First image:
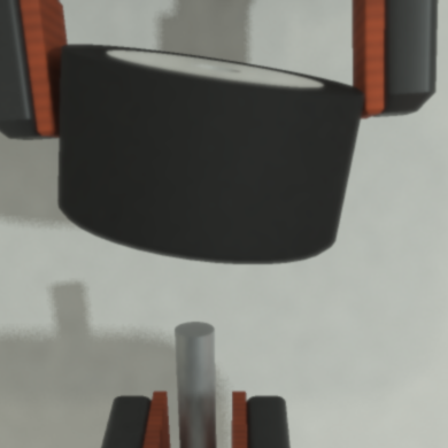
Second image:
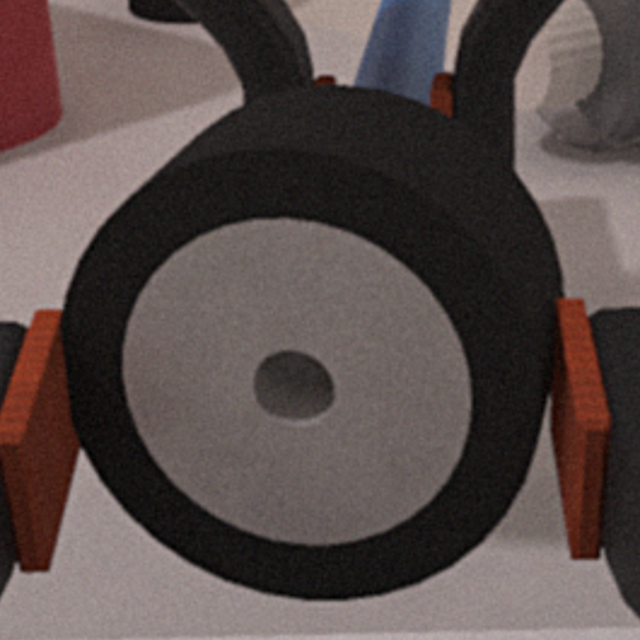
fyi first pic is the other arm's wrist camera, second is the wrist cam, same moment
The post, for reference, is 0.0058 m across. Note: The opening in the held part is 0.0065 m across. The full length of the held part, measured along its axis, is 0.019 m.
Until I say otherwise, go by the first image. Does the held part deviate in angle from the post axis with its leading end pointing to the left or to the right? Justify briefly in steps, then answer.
Leading end at (198, 220)
10 mm back along its center line: (207, 145)
If it were straight, that would be at (196, 145)
The difference has a component of 10.5 px to the right
At about 7.58 px/mm, that's 10.5 / 7.58 = 1.4 mm
Its rear end leans asin(1.4 / 10) = 8° that way, so its leading end points to the left
So: left

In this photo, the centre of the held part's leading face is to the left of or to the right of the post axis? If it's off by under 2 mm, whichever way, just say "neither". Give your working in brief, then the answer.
Leading end at (198, 220), post at (194, 329)
Gap along the axis ≈ 15.3 mm
Pushed straight on, it lands at (201, 323)
Its miss has a component of 7.1 px to the right
Scale that way ≈ 6.8 px/mm
Offset = 7.1 / 6.8 = 1.0 mm
So: neither

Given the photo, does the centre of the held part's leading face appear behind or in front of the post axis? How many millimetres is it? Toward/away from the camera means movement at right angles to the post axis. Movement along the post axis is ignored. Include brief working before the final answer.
The first image: leading end at (198, 220), post at (194, 329)
The second image: leading end at (348, 295), post at (370, 217)
Let g be the gap along the axis, d the offset away from the first image's camera, and s the offset to the right in the first image
s ≈ 1.0 mm
In the first image it looks 14.9 mm out along the axis: 0.92 g + 0.38 d = 14.9
In the second image it looks 7.1 mm out along the axis: 0.32 g + 0.9 d + 0.28 s = 7.1
Solving: g = 15.3 mm, d = 2.1 mm
So: 2.1 mm behind

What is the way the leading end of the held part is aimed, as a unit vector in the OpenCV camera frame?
[-0.14, 0.87, 0.47]

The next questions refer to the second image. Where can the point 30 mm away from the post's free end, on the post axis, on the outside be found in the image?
(344, 338)

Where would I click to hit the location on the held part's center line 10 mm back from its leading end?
(322, 340)

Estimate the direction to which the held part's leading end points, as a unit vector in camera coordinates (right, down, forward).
[0.19, -0.40, 0.90]

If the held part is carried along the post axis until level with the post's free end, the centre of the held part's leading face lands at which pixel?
(361, 238)
